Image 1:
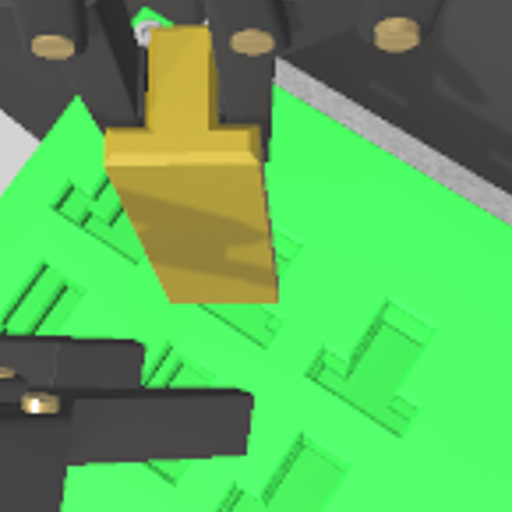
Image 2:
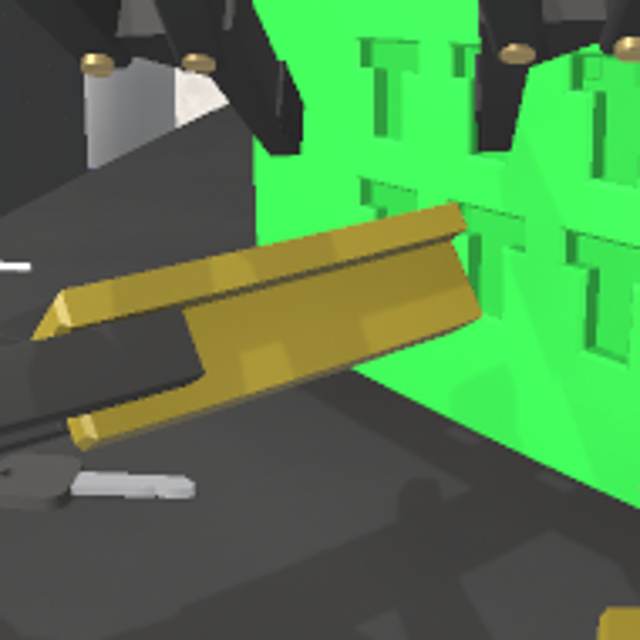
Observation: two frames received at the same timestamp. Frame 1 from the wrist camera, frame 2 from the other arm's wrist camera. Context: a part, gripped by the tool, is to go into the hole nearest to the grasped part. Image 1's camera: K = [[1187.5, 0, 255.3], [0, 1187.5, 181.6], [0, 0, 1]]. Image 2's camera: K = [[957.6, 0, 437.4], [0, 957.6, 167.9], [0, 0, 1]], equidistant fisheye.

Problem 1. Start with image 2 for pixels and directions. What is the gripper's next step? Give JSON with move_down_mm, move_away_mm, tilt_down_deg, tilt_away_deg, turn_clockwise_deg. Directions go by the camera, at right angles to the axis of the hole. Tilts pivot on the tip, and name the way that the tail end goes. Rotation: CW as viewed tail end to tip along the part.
{"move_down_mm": -0.1, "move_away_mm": 4.2, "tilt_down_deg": -2, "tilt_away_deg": 1, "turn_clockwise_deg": 34}
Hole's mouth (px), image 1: (250, 272)
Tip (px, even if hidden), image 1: (225, 253)
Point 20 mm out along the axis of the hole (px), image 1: (244, 246)
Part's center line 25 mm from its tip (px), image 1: (213, 209)
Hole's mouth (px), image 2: (482, 264)
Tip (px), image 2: (451, 272)
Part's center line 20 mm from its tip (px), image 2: (361, 298)
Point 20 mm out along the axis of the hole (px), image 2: (398, 284)
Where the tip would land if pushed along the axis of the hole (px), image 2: (497, 261)
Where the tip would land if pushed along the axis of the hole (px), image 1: (229, 267)
